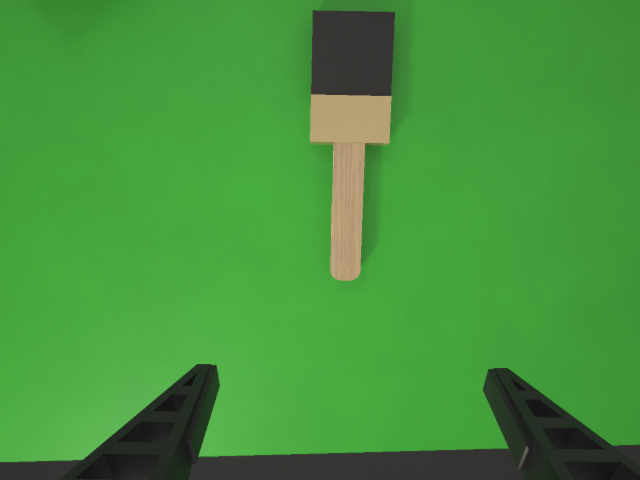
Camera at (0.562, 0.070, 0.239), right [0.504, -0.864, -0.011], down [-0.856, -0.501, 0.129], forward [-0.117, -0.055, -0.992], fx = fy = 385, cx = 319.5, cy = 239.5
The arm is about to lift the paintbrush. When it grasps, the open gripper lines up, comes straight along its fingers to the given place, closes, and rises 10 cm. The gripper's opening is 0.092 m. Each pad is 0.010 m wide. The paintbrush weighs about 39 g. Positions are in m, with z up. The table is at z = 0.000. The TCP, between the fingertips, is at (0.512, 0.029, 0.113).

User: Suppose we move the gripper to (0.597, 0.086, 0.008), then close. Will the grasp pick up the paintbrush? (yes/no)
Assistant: yes
